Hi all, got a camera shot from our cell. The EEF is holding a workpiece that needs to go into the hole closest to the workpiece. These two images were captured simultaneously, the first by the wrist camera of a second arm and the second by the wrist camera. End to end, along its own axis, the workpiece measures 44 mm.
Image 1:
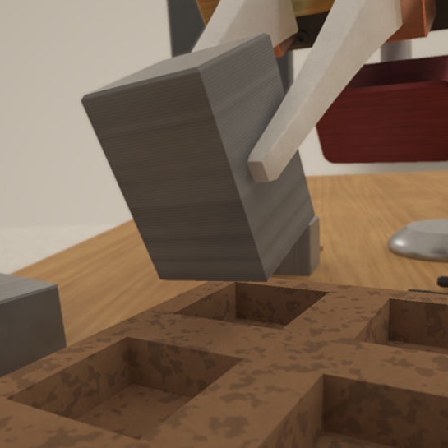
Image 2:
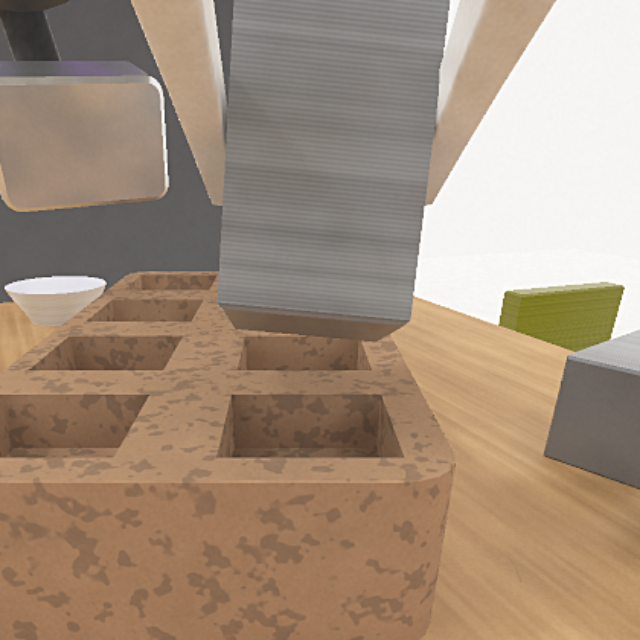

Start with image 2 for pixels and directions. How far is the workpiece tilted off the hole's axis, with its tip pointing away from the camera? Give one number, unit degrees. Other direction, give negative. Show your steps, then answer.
If it were straight, the workpiece would be seen about 77° from end-on
It's seen about 96° from end-on
Its top leans 96 - 77 = 19° away from the camera, so its tip points towards the camera
=> -19

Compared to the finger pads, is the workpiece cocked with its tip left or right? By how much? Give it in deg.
5° left

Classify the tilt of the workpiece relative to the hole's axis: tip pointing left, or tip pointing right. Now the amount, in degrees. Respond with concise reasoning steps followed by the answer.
Tip at [309, 327]
30 mm back along its center line: [326, 134]
If it were straight, that would be at [313, 118]
The difference has a component of 14.5 px right
At about 6.44 px/mm, that's 14.5 / 6.44 = 2.3 mm
Its top leans asin(2.3 / 30) = 4° that way, so its tip points left
=> 4° left

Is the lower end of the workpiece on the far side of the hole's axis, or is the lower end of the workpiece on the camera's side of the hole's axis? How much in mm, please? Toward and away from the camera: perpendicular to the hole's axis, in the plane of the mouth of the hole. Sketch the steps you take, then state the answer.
Image 2: tip at [309, 327], hole at [308, 422]
Image 1: tip at [240, 249], hole at [254, 302]
Let g be the gap along the axis, d the offset away from image 2's camera, and s the offset to the right in image 2
s ≈ 0.0 mm
In image 2 it looks 16.2 mm out along the axis: 0.93 g + 0.37 d = 16.2
In image 1 it looks 13.1 mm out along the axis: 0.95 g - 0.27 d + 0.16 s = 13.1
Solving: g = 15.3 mm, d = 5.3 mm
=> 5.3 mm to the far side
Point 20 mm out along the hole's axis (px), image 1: [250, 226]
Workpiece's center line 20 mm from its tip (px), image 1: [214, 173]
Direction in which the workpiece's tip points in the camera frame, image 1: [0.27, 0.84, 0.47]
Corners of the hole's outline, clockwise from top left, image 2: [231, 394], [381, 394], [404, 457], [216, 457]
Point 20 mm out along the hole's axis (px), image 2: [310, 306]
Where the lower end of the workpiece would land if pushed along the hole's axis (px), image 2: [308, 412]
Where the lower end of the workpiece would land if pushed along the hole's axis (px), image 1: [243, 308]
